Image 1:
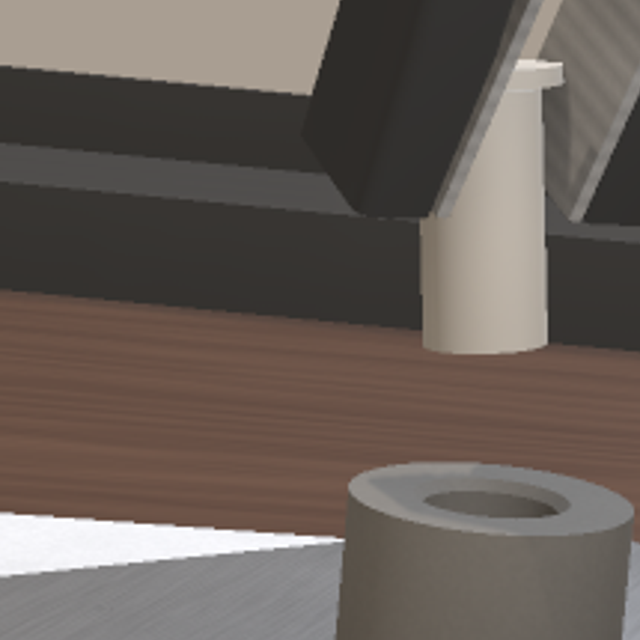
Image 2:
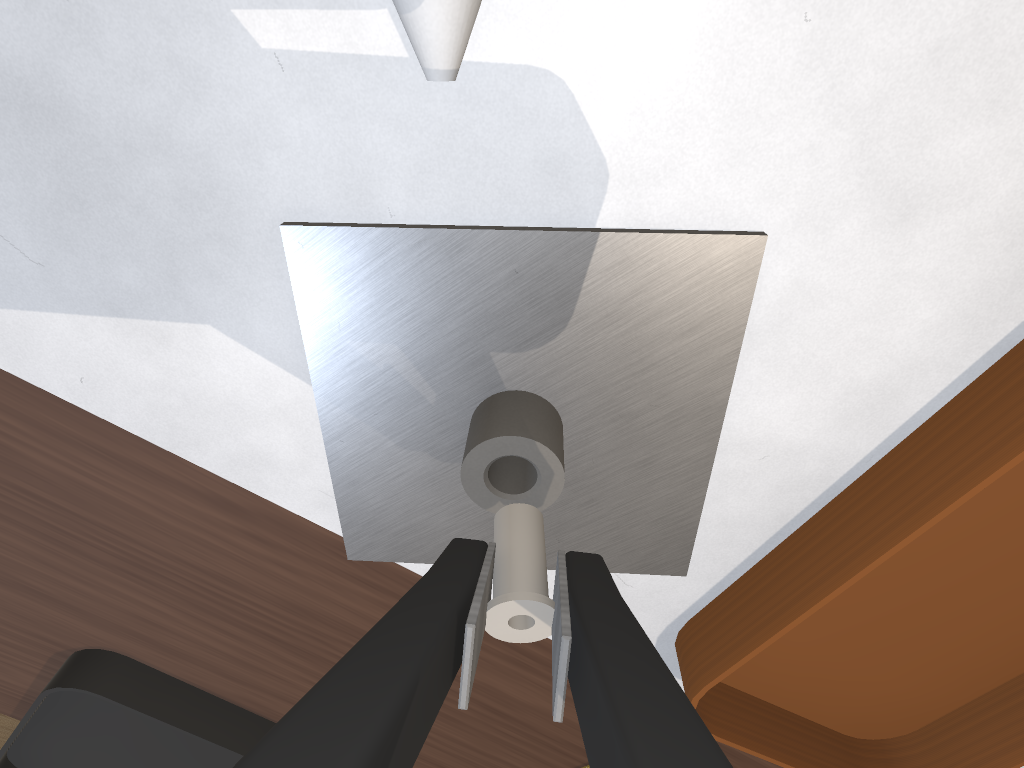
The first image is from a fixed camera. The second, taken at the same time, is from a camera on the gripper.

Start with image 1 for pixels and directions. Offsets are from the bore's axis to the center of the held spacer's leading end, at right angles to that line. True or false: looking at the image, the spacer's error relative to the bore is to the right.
False

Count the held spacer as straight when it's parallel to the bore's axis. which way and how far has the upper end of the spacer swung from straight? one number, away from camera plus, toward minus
+2°

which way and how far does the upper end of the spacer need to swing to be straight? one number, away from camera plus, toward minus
-2°

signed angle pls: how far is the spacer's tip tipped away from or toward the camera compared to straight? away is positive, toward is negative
-2°

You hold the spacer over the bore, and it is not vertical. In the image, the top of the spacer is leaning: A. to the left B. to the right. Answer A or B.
A

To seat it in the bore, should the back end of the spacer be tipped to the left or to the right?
right

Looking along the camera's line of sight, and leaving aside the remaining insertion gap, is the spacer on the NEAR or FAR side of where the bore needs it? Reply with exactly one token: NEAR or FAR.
NEAR

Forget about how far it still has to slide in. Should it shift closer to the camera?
No
